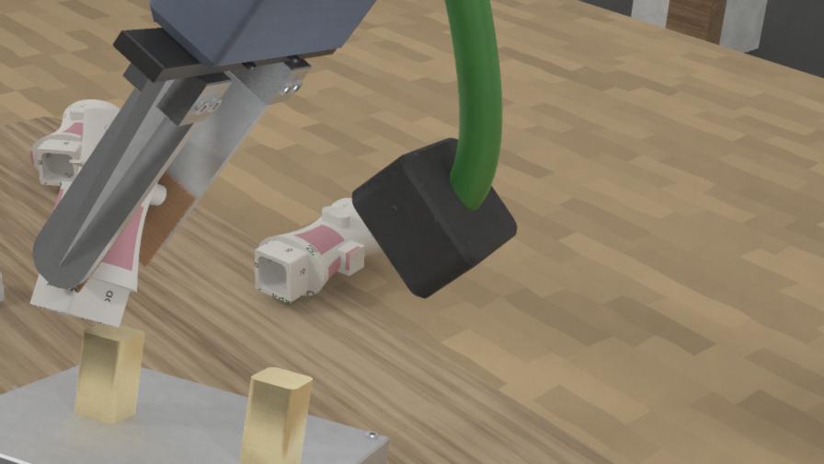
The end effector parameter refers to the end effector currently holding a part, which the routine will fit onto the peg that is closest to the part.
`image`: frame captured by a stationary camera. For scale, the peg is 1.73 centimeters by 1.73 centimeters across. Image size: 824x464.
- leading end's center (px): [74, 316]
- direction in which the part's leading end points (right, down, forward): [-0.25, 0.96, -0.16]
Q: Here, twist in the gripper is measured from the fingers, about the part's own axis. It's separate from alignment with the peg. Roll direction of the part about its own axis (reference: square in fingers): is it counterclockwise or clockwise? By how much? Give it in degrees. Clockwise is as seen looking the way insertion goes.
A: clockwise, 24°
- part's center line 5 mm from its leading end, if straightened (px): [75, 302]
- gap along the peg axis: 6.2 mm
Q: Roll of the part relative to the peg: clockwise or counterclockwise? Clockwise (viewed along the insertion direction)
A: clockwise
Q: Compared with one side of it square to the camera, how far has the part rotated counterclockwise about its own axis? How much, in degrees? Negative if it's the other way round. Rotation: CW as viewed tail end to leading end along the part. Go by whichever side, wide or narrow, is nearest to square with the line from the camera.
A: 35
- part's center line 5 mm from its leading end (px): [78, 302]
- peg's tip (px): [114, 331]
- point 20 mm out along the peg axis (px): [120, 278]
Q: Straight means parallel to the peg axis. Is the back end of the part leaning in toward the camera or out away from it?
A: away
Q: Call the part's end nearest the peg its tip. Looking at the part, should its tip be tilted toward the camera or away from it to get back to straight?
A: away
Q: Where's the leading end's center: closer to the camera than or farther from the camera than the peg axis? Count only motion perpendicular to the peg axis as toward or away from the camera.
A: closer
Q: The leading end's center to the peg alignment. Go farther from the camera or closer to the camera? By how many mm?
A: farther, 6.0 mm
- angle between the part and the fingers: 39°
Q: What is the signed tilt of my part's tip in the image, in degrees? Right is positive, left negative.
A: -10°
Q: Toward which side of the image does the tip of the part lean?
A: Left
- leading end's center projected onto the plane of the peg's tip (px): [72, 333]
